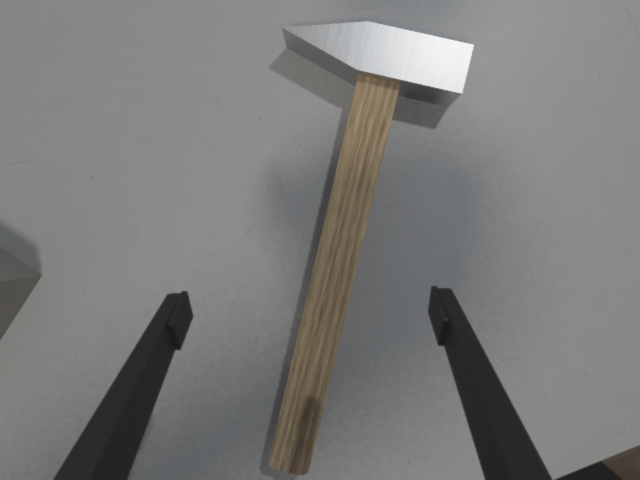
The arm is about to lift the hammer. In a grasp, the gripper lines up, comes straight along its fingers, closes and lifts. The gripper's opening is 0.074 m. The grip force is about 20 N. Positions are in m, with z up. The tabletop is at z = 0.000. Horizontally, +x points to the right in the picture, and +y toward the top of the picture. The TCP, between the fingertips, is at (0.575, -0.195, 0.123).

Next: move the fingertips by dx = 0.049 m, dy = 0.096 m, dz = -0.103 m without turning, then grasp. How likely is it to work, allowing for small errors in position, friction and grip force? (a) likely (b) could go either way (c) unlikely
b
